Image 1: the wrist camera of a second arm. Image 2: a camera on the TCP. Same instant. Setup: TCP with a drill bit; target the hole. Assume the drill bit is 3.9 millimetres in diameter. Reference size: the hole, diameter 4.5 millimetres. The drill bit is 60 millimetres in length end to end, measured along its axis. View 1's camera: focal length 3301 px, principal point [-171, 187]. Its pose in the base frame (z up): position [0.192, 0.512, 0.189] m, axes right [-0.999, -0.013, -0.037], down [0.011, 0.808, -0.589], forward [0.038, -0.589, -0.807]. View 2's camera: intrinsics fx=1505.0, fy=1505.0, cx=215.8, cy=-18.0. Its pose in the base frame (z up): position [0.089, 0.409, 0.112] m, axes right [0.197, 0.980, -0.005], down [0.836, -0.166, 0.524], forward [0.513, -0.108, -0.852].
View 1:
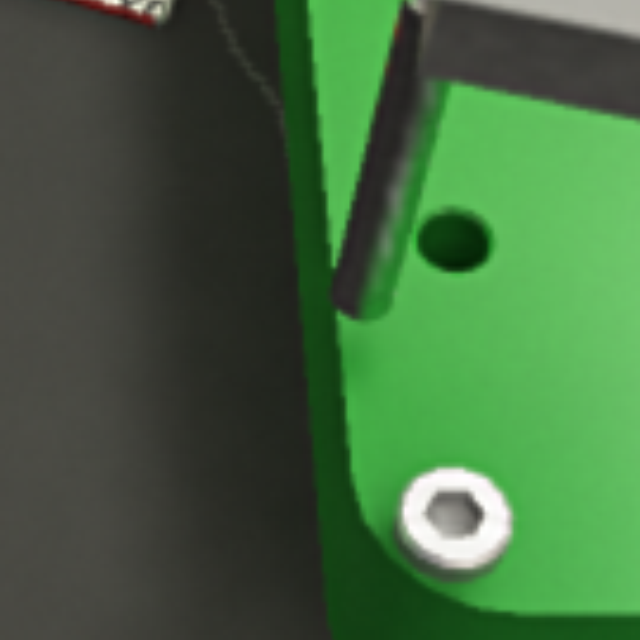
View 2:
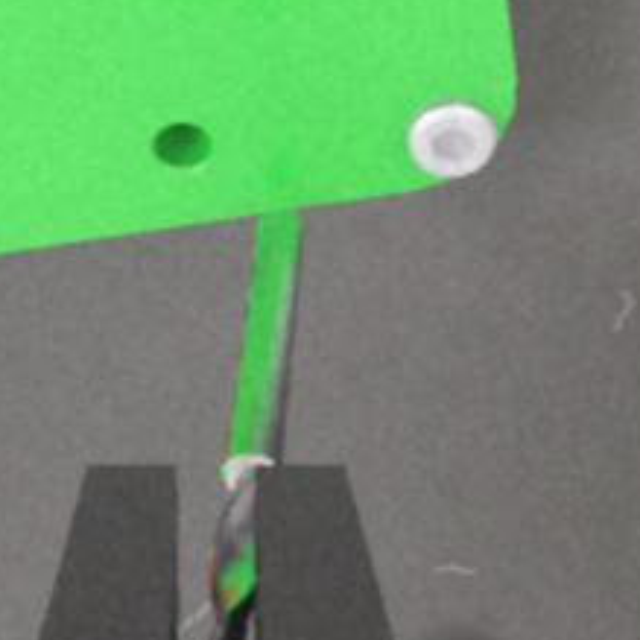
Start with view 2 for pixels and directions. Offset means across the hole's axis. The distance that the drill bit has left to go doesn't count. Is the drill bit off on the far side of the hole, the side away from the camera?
Yes
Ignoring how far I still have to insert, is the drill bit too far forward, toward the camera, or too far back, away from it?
It's too far back.
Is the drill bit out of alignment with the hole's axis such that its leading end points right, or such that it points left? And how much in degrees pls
Right, 6°
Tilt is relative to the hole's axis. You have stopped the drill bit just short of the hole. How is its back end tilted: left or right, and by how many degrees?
Left, 6°
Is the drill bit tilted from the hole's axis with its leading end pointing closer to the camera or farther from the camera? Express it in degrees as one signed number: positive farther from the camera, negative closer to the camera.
4
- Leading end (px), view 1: [359, 301]
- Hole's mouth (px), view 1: [453, 239]
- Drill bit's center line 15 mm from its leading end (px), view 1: [402, 134]
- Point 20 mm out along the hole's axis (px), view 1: [493, 39]
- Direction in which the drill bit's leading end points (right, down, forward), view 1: [-0.05, 0.66, 0.75]
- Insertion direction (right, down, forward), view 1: [0.04, 0.59, 0.81]
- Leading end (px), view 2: [281, 225]
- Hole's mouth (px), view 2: [182, 148]
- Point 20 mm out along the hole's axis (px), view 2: [175, 330]
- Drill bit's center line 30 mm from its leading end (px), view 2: [246, 520]
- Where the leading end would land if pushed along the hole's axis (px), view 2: [280, 200]
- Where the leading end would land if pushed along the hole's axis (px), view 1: [355, 329]
